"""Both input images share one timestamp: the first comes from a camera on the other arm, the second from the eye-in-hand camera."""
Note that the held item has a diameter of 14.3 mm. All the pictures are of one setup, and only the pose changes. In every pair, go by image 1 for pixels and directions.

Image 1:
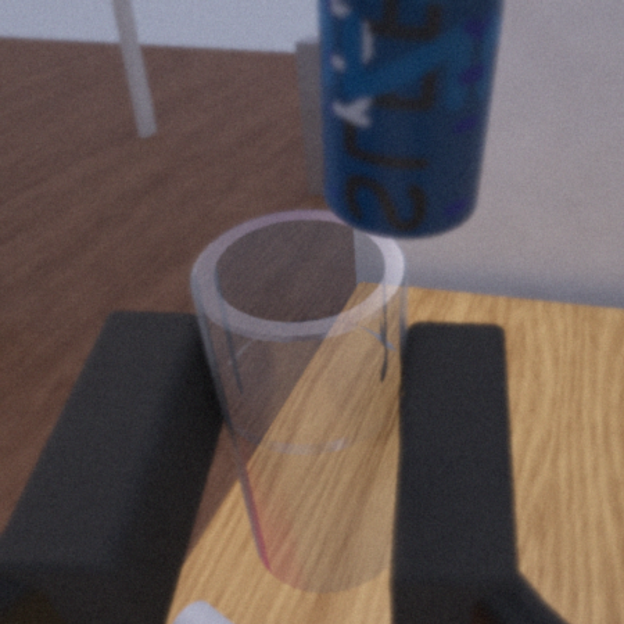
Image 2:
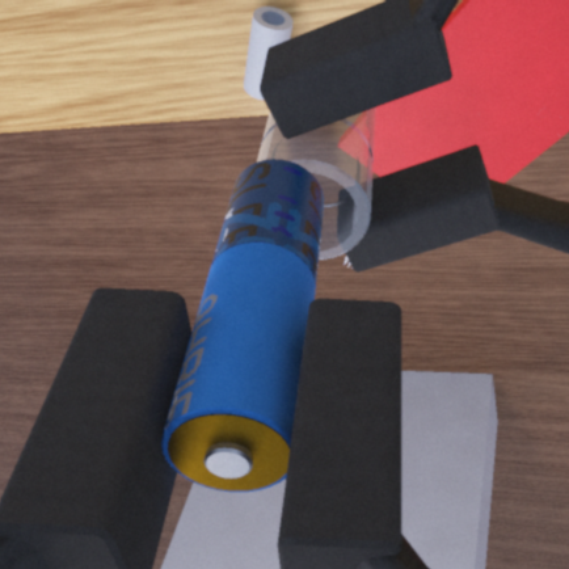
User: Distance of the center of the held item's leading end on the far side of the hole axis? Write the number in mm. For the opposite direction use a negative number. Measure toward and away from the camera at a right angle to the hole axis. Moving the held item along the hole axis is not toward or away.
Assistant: -2
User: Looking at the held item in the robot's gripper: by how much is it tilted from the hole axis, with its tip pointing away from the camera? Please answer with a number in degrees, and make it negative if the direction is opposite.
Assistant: 3
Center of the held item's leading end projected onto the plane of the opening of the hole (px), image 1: [401, 273]

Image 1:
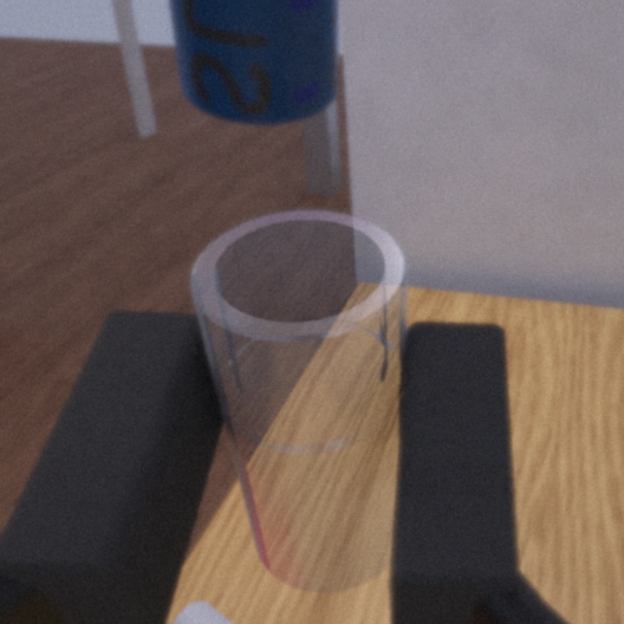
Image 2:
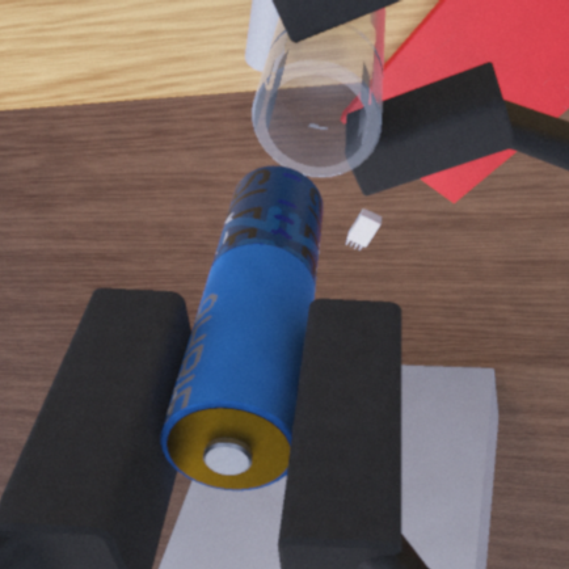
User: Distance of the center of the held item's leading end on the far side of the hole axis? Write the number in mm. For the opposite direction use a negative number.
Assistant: 7
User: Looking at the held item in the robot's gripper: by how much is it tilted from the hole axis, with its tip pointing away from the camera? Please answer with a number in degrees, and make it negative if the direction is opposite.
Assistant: 5
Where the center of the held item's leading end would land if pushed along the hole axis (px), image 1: [280, 228]

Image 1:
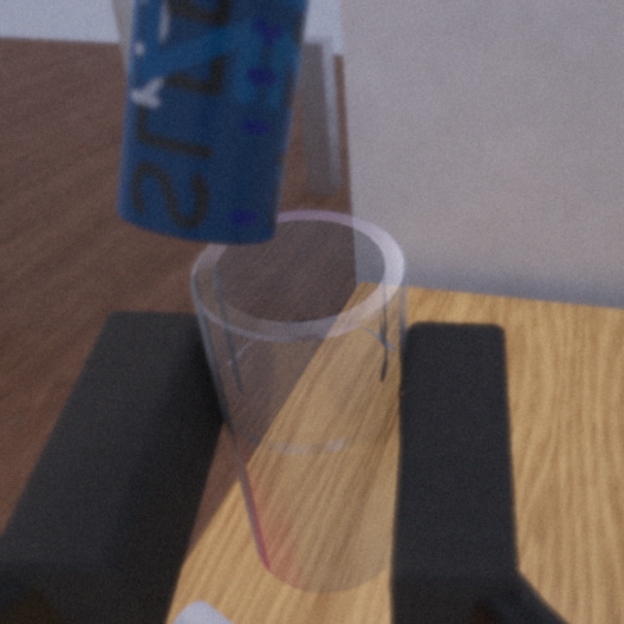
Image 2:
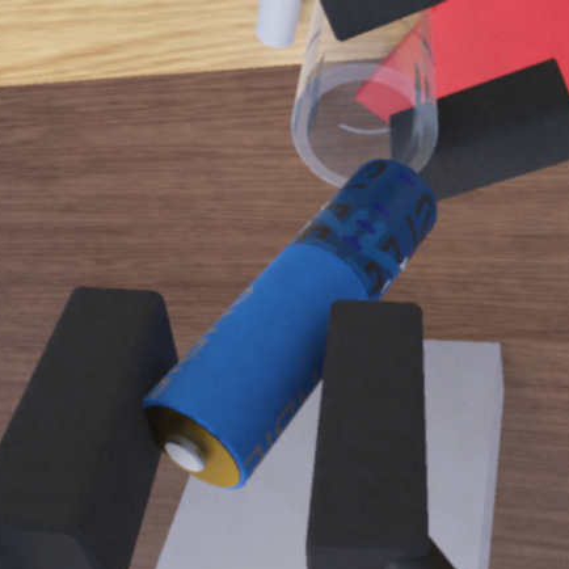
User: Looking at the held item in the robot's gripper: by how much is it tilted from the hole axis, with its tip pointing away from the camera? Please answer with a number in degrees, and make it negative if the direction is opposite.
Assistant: -20
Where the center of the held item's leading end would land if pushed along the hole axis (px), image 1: [209, 274]

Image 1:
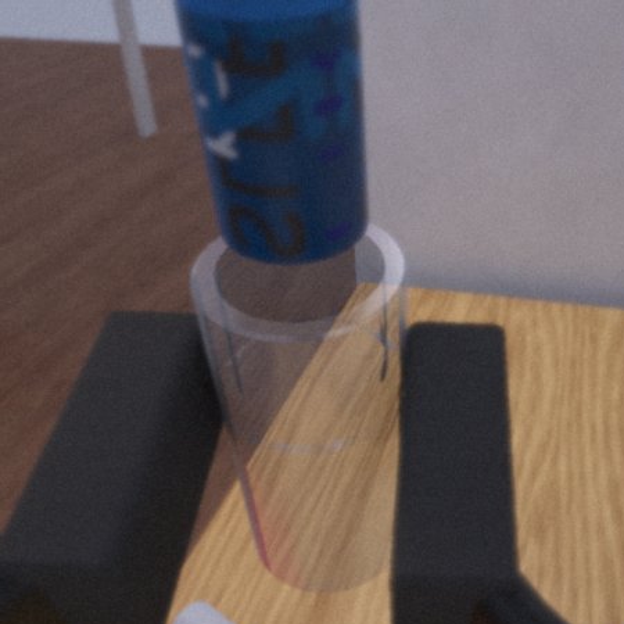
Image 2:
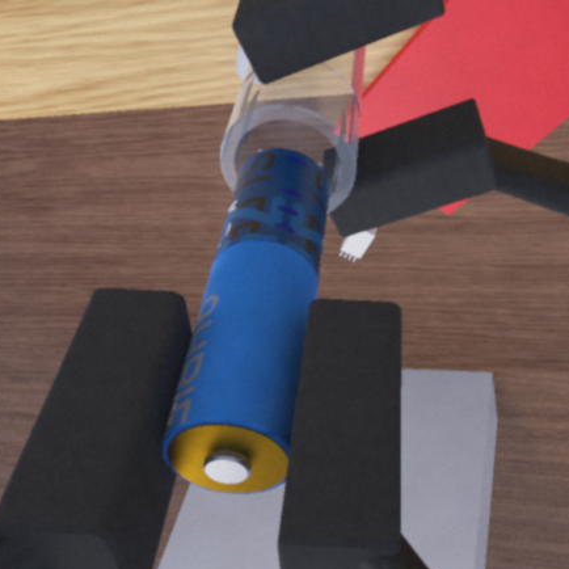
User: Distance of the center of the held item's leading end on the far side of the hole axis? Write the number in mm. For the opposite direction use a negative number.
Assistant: 0
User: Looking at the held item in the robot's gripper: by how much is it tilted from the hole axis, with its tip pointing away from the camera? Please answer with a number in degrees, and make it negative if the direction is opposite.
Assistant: 0
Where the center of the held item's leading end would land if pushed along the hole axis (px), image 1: [300, 266]
